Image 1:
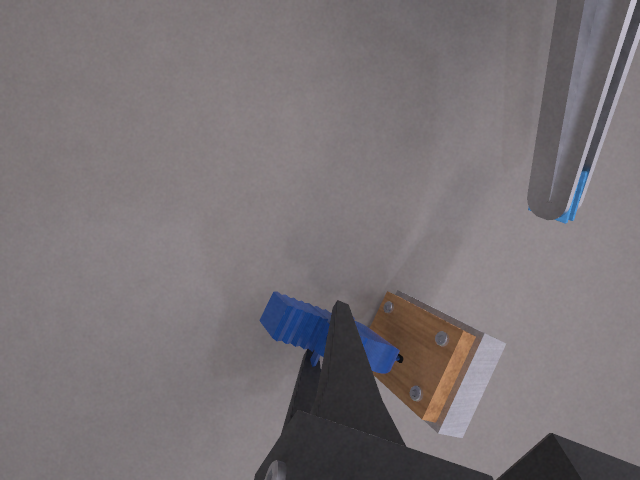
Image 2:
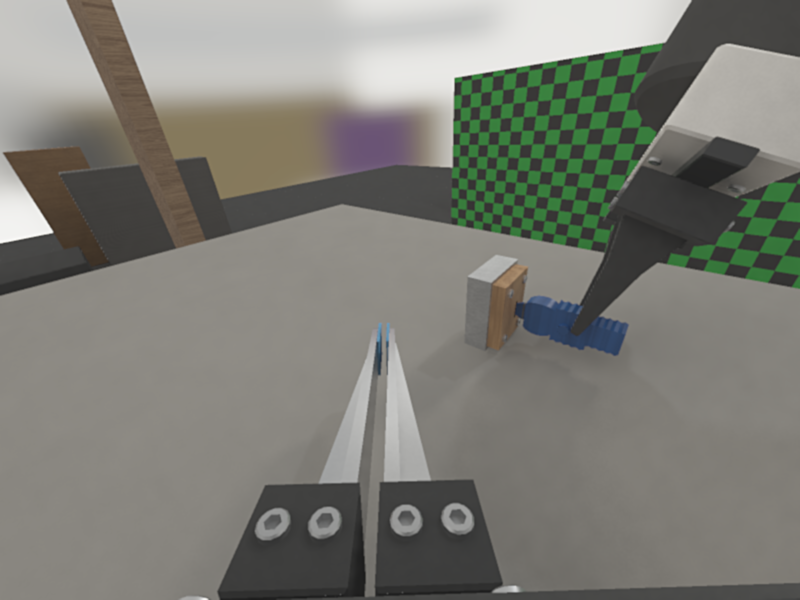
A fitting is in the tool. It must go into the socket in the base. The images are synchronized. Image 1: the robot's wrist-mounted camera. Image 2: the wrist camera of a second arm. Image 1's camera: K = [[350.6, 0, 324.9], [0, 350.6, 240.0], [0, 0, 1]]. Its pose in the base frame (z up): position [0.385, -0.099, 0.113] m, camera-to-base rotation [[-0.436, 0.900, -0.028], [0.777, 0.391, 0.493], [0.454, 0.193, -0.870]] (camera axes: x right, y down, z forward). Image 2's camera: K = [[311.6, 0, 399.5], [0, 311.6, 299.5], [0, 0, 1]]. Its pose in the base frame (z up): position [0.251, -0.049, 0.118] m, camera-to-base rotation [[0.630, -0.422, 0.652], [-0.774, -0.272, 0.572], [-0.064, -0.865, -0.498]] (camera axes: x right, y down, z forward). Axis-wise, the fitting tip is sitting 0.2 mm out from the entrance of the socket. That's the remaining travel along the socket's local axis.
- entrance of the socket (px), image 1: (393, 353)
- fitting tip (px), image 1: (392, 354)
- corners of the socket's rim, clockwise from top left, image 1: (385, 343), (404, 357), (401, 364), (382, 349)
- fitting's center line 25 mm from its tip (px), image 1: (341, 336)
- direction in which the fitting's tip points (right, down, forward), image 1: [0.78, 0.39, 0.49]
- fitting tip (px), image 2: (516, 308)
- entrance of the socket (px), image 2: (515, 309)
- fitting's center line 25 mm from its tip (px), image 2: (562, 322)
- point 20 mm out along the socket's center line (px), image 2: (552, 319)
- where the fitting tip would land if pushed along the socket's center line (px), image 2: (516, 308)
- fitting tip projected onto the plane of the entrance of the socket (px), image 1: (393, 354)
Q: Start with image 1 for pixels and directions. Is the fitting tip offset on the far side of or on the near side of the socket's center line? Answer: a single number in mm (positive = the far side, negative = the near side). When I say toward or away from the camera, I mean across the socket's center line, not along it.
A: -0.1
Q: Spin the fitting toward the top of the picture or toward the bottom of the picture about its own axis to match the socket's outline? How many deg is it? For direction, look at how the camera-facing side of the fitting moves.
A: 0 degrees
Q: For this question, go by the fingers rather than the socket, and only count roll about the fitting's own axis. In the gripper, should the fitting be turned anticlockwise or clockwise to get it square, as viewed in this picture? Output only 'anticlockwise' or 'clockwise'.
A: clockwise
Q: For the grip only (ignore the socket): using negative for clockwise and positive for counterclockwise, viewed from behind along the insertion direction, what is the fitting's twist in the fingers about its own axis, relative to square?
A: 22°
